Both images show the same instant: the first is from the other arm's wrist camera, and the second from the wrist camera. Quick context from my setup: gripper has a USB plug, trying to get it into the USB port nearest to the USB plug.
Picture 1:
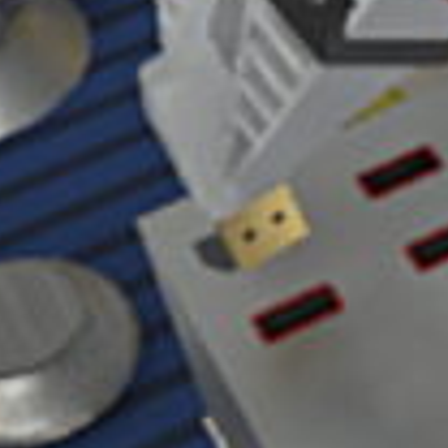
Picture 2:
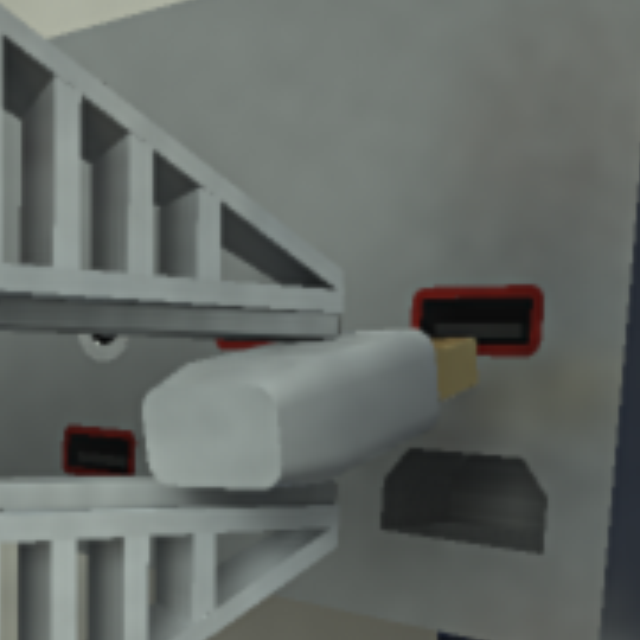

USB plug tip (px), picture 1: (271, 246)
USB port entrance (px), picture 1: (297, 313)
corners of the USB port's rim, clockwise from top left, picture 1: (256, 319), (326, 287), (338, 307), (269, 339)
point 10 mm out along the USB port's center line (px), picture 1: (286, 273)
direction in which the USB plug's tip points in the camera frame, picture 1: [0.30, 0.61, 0.74]
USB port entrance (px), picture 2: (473, 321)
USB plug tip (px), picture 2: (416, 363)
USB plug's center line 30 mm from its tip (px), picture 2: (255, 420)
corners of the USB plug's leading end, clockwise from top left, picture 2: (357, 343), (476, 336), (479, 385), (361, 388)
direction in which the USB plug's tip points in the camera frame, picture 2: [0.57, -0.21, 0.79]
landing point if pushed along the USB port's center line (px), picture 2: (470, 369)
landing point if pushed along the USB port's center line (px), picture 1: (284, 292)

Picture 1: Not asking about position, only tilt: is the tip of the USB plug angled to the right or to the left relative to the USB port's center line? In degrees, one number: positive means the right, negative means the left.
9

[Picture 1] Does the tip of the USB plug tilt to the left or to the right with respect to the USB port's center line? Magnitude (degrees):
right, 9°

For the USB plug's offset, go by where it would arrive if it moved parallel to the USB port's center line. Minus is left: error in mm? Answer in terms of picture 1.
-1 mm

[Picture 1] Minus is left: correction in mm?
1 mm

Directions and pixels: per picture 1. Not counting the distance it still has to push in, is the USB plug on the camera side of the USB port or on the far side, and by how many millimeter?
On the far side, 5 mm.

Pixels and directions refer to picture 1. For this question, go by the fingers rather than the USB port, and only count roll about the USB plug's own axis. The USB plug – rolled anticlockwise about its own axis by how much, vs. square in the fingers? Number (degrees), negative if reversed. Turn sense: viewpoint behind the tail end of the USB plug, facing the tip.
1

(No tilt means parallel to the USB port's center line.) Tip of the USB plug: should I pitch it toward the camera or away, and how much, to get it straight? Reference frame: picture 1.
Away, 9°

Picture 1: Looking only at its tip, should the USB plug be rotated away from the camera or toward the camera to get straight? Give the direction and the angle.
Away from the camera, 9°

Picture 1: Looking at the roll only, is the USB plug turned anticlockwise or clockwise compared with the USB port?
anticlockwise

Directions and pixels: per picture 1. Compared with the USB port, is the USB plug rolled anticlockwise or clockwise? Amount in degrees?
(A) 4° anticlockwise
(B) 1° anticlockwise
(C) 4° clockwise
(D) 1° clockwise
A
